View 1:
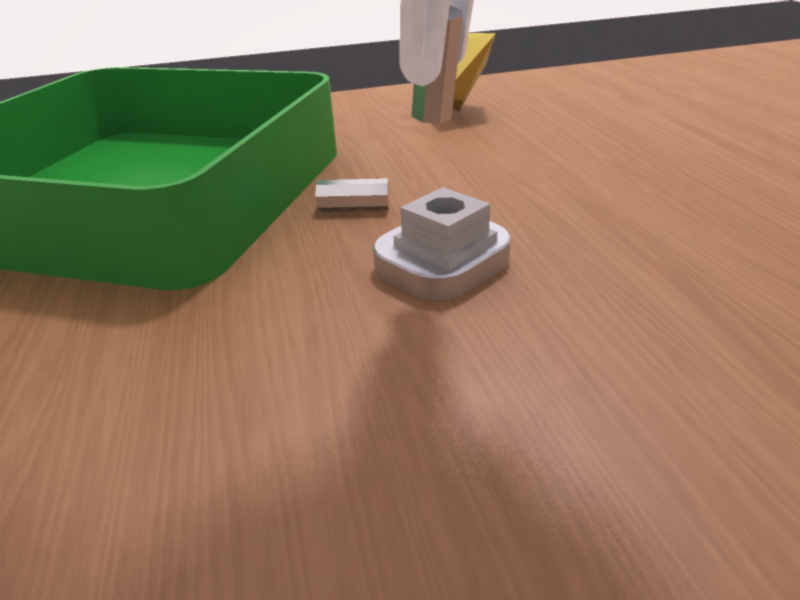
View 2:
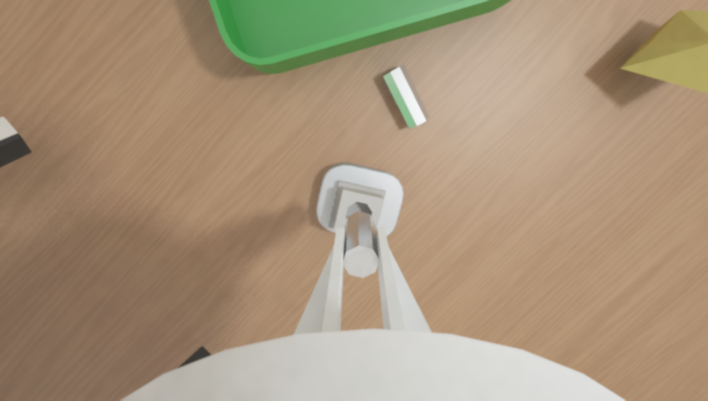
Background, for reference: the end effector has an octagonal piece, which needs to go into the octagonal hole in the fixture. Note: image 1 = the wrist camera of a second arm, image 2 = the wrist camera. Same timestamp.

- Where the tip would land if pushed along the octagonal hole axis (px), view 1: (432, 206)
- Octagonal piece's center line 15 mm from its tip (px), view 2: (360, 242)
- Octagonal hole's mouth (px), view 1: (445, 205)
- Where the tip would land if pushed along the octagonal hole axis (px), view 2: (354, 208)
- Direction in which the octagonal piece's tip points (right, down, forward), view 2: [0.00, -0.38, 0.93]

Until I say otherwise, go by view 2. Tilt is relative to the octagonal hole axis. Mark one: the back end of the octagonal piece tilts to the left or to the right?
left

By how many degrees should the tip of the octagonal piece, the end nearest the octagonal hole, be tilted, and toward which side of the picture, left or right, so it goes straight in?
5° to the left

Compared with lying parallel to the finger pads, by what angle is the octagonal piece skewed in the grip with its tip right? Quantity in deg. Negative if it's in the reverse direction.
0
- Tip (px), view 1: (431, 114)
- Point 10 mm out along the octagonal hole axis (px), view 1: (445, 176)
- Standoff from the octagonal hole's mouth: 30 mm
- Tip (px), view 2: (360, 225)

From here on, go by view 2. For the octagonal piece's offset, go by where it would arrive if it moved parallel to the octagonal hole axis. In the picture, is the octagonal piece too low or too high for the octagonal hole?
It's too high in the picture.

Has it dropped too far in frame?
No
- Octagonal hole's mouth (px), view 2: (358, 214)
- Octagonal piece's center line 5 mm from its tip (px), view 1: (432, 98)
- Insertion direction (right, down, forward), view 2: [-0.08, -0.22, 0.97]

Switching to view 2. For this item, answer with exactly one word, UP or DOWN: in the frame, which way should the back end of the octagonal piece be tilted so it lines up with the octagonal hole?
UP

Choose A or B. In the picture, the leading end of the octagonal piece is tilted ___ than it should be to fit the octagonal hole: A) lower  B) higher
B

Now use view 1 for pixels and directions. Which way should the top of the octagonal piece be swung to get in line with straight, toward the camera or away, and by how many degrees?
Away from the camera, 9°
